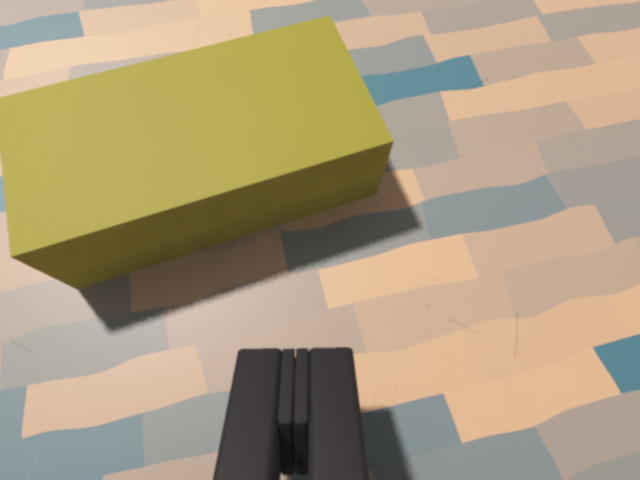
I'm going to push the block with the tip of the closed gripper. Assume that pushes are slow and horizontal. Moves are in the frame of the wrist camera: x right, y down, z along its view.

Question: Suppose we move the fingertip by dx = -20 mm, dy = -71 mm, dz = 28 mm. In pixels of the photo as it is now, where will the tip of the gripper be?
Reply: (229, 88)

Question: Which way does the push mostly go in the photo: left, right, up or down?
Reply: up

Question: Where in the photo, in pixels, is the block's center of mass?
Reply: (205, 150)

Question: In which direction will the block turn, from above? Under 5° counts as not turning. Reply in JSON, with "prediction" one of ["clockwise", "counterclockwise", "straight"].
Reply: {"prediction": "counterclockwise"}
